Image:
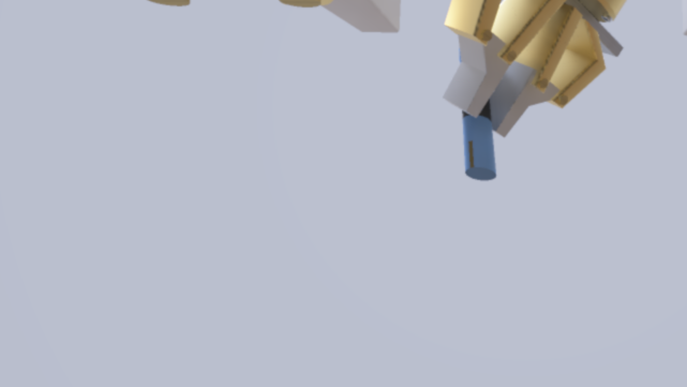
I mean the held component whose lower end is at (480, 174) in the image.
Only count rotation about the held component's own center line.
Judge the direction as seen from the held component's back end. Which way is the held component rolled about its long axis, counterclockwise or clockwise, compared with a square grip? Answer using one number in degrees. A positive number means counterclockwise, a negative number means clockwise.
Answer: -24
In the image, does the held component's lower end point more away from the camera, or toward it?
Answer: Toward
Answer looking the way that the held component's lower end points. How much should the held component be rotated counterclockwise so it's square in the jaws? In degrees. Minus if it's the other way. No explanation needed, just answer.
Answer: +24
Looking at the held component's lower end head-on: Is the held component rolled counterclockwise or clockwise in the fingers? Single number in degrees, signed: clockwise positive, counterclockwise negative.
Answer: -24
